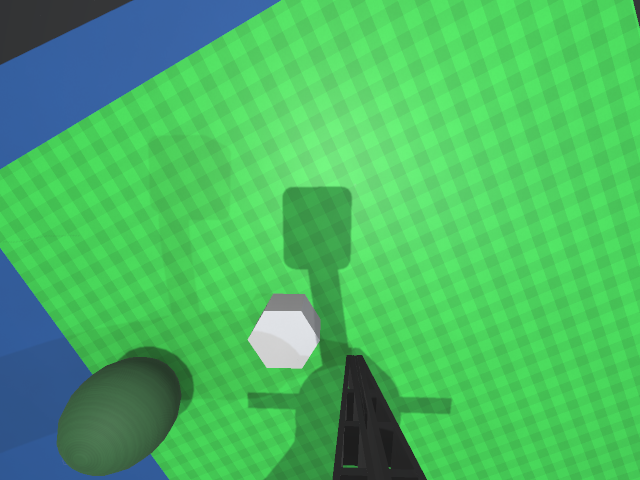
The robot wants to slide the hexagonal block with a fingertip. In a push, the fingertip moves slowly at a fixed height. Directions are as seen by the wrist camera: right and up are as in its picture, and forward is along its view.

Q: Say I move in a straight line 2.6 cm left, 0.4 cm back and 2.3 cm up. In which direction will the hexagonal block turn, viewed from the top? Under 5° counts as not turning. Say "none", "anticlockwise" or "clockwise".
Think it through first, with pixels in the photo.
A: The push goes from (354, 363) to (308, 326).
In the photo, it goes mostly left.
The center of mass is at (286, 328).
The push's line passes above the center of mass.
Pushing left, above the center of mass, turns it counterclockwise.
Answer: anticlockwise

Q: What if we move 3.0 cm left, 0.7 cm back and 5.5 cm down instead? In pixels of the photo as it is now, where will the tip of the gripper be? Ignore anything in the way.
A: (302, 470)

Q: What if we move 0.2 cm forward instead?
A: (353, 361)

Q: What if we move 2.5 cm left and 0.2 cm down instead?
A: (311, 366)
